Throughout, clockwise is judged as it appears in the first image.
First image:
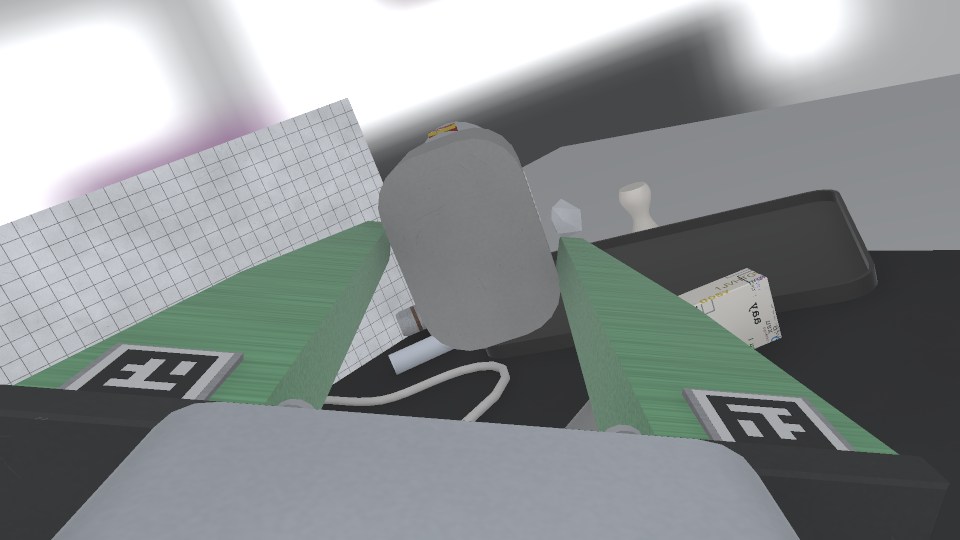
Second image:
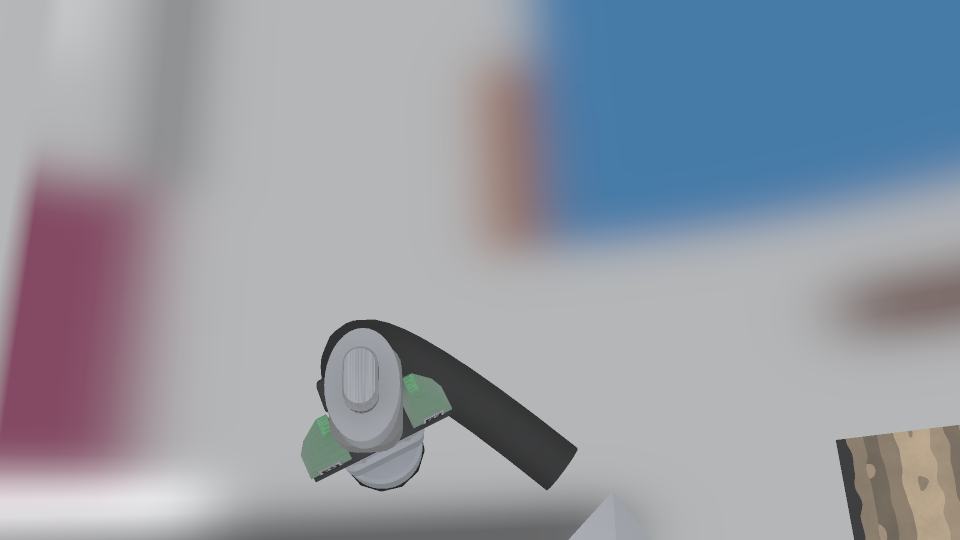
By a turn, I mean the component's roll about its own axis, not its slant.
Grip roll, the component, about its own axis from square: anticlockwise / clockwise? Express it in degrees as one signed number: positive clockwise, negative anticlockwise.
-25
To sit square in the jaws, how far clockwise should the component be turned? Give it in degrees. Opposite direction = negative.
25
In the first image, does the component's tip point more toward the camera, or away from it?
away
